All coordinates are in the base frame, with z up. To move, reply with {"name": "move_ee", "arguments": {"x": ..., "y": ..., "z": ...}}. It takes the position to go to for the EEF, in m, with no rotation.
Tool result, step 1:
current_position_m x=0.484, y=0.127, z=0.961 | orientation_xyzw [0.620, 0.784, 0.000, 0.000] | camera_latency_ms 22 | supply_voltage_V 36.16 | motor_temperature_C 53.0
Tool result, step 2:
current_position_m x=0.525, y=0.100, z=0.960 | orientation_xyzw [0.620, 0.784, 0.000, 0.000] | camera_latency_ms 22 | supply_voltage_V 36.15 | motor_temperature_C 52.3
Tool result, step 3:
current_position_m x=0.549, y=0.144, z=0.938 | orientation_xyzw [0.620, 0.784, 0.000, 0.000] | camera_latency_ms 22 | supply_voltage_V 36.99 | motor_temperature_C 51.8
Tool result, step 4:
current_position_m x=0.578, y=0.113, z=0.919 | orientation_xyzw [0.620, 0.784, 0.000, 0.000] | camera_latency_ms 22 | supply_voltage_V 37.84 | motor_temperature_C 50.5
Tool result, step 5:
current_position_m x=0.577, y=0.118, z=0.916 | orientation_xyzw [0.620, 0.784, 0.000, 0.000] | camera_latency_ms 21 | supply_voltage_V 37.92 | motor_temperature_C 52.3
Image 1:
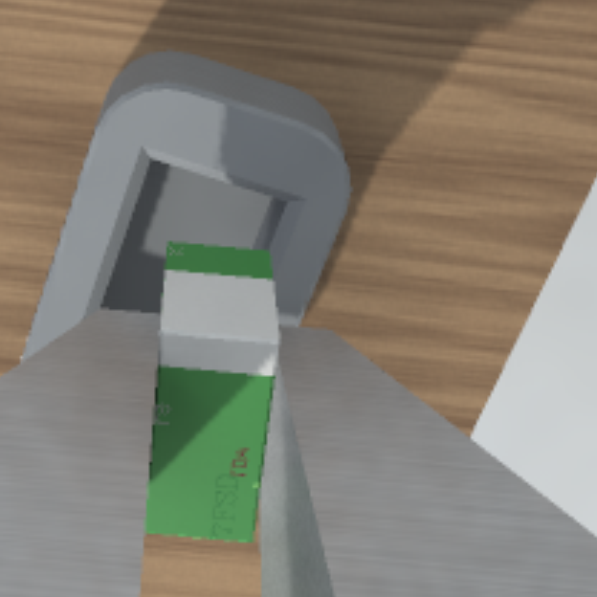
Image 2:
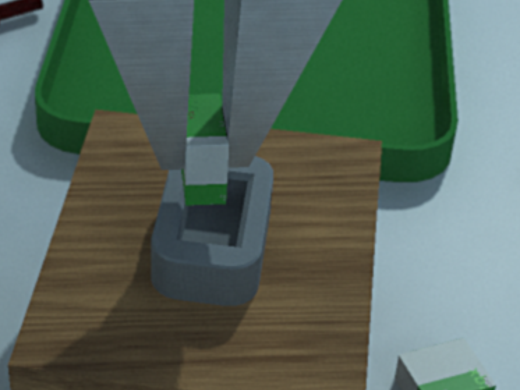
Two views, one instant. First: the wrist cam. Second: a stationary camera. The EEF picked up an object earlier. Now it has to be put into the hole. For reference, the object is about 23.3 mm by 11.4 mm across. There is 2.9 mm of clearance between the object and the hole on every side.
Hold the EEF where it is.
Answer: {"name": "move_ee", "arguments": {"x": 0.577, "y": 0.118, "z": 0.916}}
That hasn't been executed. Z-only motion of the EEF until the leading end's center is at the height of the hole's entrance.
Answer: {"name": "move_ee", "arguments": {"x": 0.577, "y": 0.118, "z": 0.906}}
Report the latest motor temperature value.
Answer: 52.3 C
